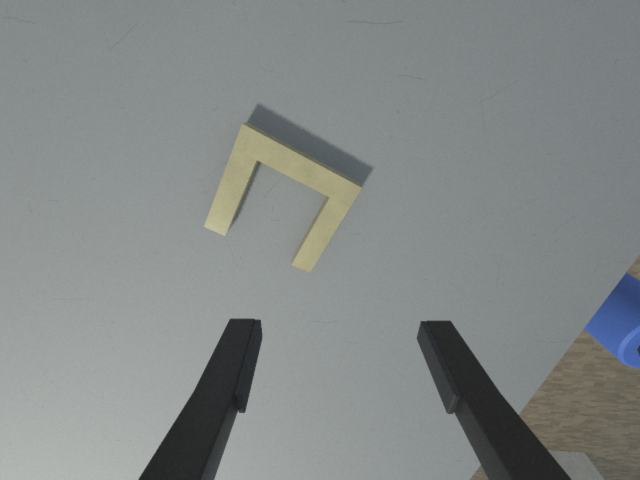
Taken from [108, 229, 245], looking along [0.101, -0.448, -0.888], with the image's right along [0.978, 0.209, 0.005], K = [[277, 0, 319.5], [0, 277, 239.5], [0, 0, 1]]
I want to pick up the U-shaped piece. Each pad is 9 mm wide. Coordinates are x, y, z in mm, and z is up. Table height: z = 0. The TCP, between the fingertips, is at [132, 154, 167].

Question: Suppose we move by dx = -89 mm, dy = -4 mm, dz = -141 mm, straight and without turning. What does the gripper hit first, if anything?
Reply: Nothing

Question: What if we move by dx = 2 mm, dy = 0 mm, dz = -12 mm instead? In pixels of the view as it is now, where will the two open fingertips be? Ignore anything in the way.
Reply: [271, 306] and [412, 307]

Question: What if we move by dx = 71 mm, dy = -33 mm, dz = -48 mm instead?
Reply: [386, 327] and [482, 328]

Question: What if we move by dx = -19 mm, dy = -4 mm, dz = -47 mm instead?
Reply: [240, 261] and [352, 263]

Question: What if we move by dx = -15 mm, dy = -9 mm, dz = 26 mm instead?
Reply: [194, 404] and [389, 405]

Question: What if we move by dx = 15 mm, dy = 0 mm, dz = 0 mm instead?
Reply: [302, 334] and [455, 335]

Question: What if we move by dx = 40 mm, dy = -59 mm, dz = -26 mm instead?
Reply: [329, 380] and [432, 381]

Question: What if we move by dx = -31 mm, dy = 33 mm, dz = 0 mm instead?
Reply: [173, 236] and [362, 239]
